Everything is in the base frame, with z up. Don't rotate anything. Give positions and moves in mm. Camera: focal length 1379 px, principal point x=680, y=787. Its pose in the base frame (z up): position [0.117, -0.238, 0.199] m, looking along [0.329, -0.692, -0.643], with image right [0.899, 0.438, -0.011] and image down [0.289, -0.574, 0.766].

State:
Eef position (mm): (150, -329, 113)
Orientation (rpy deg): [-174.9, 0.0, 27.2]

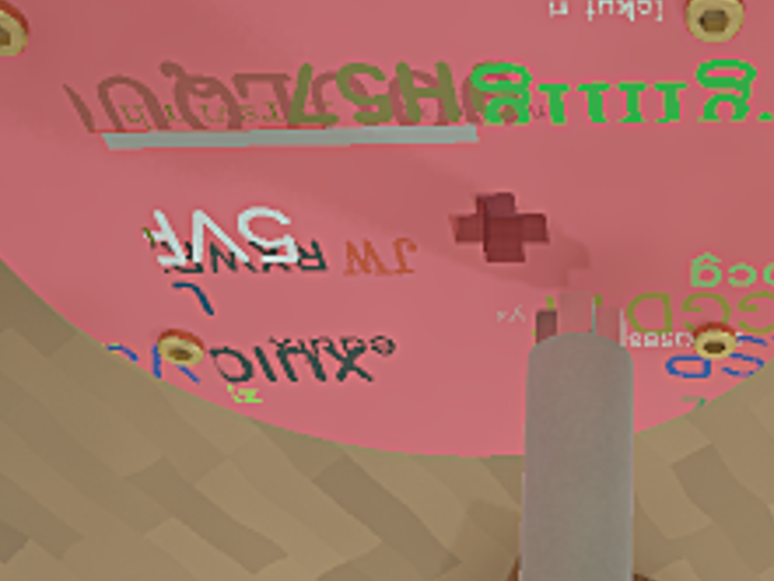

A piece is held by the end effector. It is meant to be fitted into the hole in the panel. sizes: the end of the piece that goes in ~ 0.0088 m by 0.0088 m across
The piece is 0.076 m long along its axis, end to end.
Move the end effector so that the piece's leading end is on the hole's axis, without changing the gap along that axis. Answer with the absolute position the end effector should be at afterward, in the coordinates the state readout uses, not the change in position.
(140, -327, 115)
